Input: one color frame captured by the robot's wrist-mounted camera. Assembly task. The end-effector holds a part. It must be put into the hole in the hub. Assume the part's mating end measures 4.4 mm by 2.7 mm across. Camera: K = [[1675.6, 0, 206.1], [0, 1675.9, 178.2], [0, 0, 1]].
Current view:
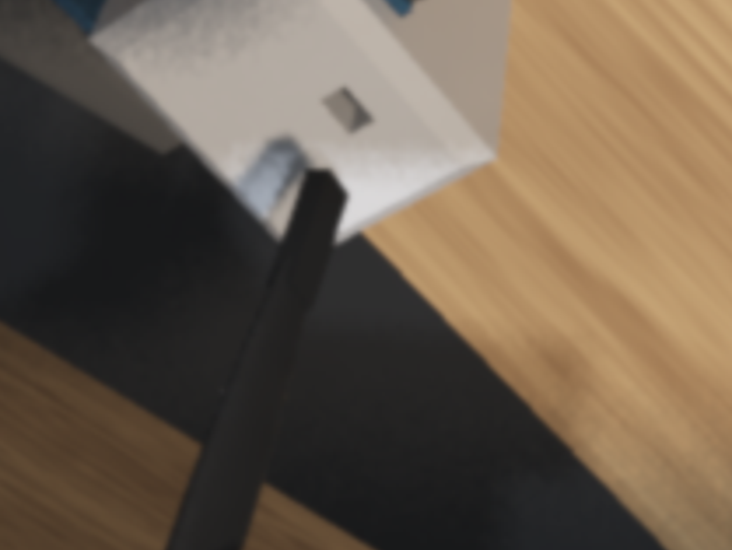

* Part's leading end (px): (328, 181)
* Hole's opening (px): (346, 111)
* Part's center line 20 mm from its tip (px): (267, 362)
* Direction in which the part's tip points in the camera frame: [0.31, -0.80, 0.52]
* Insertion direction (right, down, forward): [0.19, -0.60, 0.78]

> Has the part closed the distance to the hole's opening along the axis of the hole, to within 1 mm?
No
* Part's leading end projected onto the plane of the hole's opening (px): (346, 99)
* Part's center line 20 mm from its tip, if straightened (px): (297, 322)

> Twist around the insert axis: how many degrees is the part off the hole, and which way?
15°, clockwise

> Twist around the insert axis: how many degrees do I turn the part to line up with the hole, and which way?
15°, counterclockwise

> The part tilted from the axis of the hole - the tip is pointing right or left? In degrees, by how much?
5 deg right

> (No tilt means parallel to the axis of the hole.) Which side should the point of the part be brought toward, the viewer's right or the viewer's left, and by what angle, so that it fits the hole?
The viewer's left, 5°

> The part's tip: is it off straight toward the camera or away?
Toward, by 19°.

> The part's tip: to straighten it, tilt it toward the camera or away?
Away, by 19°.

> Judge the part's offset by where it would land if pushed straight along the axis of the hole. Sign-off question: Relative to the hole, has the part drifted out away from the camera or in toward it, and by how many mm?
In toward the camera, 1 mm

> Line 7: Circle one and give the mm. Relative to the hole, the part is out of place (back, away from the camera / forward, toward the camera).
Forward, toward the camera, 1 mm

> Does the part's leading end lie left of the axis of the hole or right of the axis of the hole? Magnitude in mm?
0 mm
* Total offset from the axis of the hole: 1 mm
